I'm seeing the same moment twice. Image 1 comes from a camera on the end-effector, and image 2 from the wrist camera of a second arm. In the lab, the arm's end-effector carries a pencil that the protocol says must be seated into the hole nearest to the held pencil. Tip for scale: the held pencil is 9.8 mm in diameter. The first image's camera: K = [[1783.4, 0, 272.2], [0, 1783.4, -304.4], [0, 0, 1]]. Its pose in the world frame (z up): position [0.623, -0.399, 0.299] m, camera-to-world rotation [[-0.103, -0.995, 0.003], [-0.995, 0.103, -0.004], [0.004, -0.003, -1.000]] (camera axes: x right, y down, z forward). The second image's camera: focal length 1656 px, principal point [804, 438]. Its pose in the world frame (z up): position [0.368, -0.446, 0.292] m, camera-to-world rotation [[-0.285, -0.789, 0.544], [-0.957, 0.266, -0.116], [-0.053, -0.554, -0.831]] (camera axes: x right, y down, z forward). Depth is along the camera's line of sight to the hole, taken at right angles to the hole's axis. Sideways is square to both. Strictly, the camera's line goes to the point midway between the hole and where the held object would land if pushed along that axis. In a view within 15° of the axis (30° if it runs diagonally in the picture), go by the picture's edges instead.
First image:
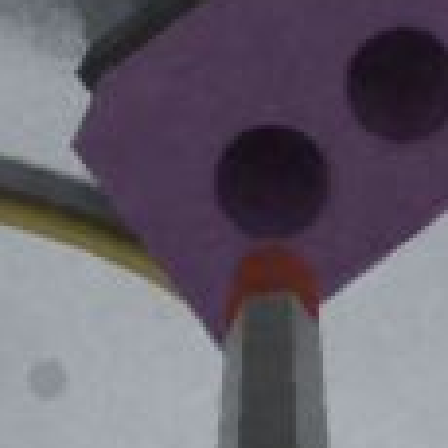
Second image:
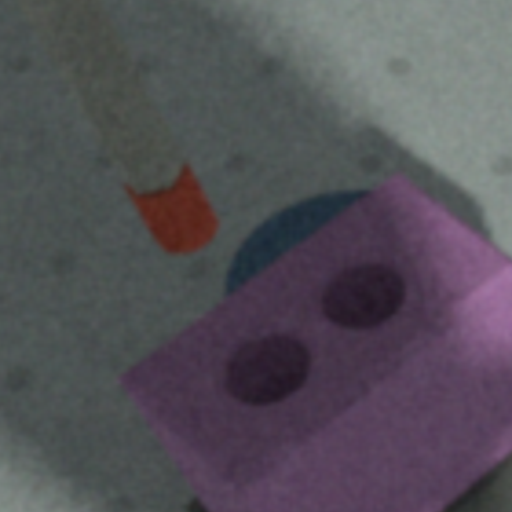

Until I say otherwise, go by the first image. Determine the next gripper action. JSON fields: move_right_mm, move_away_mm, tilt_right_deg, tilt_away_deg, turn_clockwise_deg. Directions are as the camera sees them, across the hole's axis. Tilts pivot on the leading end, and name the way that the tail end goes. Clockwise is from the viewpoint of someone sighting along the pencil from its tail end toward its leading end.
{"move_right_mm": 0.1, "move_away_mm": -1.4, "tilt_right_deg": 0, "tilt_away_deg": 0, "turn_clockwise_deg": 0}
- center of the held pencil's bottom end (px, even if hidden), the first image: [272, 286]
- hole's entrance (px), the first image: [272, 184]
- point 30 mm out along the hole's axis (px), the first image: [273, 255]
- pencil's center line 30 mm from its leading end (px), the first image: [272, 393]
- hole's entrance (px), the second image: [265, 366]
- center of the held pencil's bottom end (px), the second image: [189, 234]
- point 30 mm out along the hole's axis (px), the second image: [204, 254]
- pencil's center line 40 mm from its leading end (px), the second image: [80, 39]
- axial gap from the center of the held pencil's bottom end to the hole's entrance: 36.4 mm
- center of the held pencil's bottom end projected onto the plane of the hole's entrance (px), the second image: [265, 372]
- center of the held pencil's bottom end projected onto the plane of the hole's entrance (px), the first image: [271, 195]

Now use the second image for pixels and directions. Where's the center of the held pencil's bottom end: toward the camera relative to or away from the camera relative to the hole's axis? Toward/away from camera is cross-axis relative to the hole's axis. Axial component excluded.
toward
